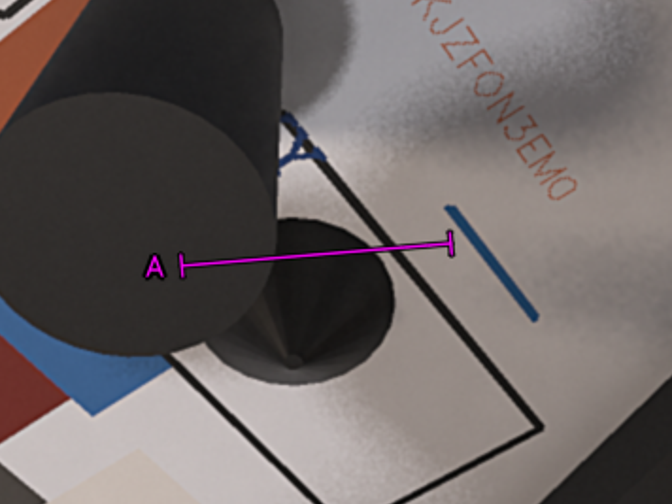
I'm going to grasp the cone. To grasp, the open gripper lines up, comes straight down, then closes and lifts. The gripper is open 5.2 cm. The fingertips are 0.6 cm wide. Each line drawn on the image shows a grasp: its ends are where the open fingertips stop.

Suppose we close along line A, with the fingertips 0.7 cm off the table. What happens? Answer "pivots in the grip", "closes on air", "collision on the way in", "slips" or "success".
closes on air
